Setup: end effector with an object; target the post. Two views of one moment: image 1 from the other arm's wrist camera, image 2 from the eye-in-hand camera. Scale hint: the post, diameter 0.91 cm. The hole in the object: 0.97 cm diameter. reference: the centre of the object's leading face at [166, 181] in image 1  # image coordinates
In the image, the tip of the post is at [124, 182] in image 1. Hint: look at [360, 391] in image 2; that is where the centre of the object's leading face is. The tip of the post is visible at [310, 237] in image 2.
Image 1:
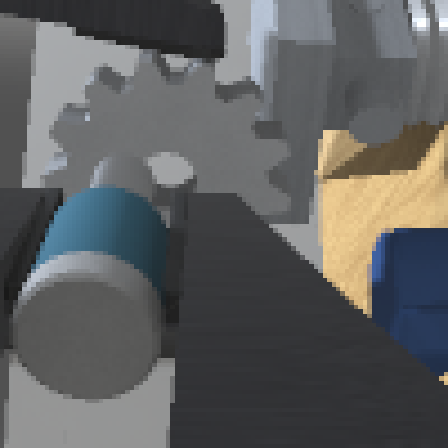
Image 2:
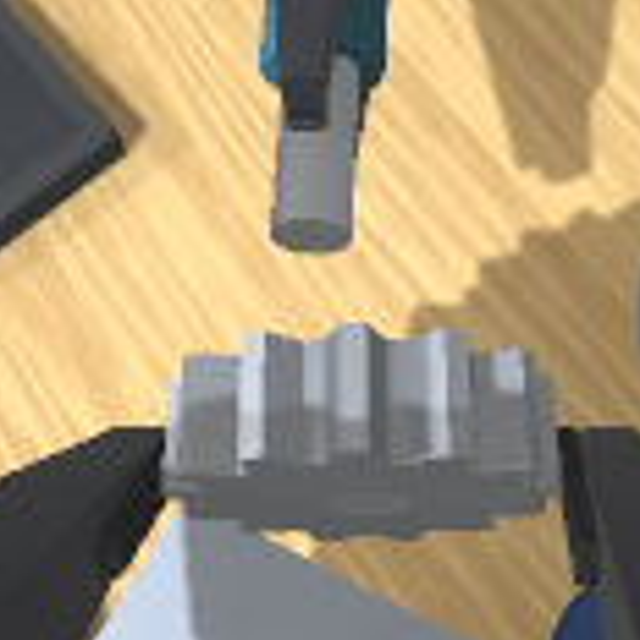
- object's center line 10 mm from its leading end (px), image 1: [169, 163]
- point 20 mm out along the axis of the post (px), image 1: [134, 141]
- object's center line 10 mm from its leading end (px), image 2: [362, 480]
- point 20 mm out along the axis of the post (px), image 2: [301, 409]
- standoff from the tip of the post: 16.1 mm
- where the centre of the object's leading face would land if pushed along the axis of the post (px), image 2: [365, 258]
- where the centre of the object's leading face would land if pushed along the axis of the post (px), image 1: [161, 217]
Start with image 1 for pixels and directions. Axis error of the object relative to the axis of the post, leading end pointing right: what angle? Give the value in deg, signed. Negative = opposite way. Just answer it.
-0.5
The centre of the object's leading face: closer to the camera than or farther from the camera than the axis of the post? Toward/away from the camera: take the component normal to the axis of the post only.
farther
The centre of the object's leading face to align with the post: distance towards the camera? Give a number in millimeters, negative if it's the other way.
4.5
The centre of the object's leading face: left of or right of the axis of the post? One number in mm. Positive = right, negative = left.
6.4
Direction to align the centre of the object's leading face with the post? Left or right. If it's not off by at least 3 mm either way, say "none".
left
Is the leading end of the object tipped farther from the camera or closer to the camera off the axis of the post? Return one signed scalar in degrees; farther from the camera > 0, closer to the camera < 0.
-2.0
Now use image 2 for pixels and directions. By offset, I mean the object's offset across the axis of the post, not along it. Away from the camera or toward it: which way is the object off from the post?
away
